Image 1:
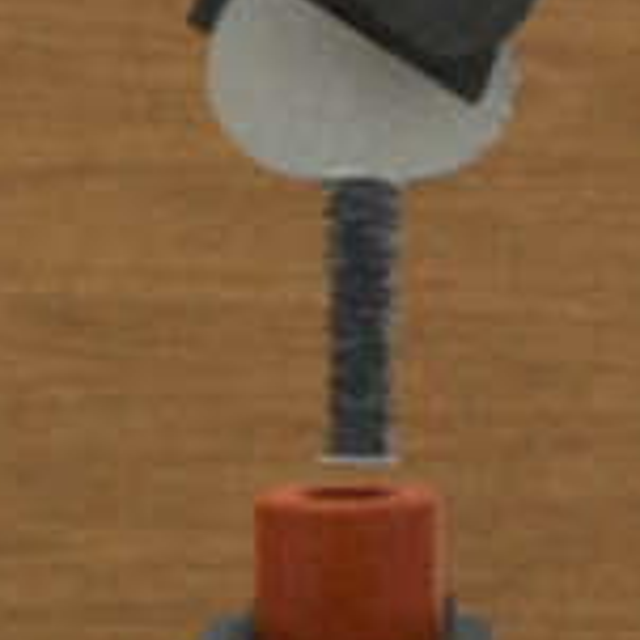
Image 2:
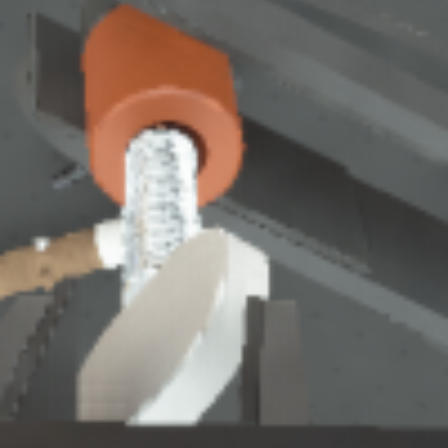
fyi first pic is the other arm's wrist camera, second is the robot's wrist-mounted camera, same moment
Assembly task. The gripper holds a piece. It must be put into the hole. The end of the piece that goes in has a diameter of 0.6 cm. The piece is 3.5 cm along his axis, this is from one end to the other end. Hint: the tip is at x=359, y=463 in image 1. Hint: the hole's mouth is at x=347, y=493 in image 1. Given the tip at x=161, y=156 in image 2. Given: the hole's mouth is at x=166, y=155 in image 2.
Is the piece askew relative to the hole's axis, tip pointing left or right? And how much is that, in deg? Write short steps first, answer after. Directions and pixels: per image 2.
Tip at x=161, y=156
30 mm back along its center line: x=161, y=381
If it were straight, that would be at x=187, y=397
The difference has a component of 24.6 px left
At about 14.05 px/mm, that's 24.6 / 14.05 = 1.8 mm
Its rear end leans asin(1.8 / 30) = 3° that way, so its tip points right
Final answer: 3 degrees right

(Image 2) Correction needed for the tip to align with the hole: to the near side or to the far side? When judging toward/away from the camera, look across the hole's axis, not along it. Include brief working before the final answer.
Image 2: tip at x=161, y=156, hole at x=166, y=155
Image 1: tip at x=359, y=463, hole at x=347, y=493
Let g be the gap along the axis, d the offset away from image 2's camera, and s the offset to the right in image 2
s ≈ -0.5 mm
In image 2 it looks 0.1 mm out along the axis: 0.58 g + 0.82 d = 0.1
In image 1 it looks 2.1 mm out along the axis: 0.99 g - 0.08 d - 0.11 s = 2.1
Solving: g = 2.0 mm, d = -1.3 mm
Final answer: far side

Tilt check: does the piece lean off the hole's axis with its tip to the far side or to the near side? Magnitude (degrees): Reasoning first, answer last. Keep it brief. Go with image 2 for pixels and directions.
If it were straight, the piece would be seen about 35° from end-on
It's seen about 32° from end-on
Its rear end leans 35 - 32 = 3° to the near side, so its tip points to the far side
Final answer: 3 degrees to the far side
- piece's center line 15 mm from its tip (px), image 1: x=360, y=251
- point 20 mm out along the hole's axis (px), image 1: x=345, y=206
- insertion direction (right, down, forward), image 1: [0.00, 0.99, 0.16]
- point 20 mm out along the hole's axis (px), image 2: x=183, y=304
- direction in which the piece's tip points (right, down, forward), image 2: [-0.06, -0.56, 0.83]
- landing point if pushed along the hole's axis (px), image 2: x=159, y=143
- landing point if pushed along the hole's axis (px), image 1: x=359, y=491
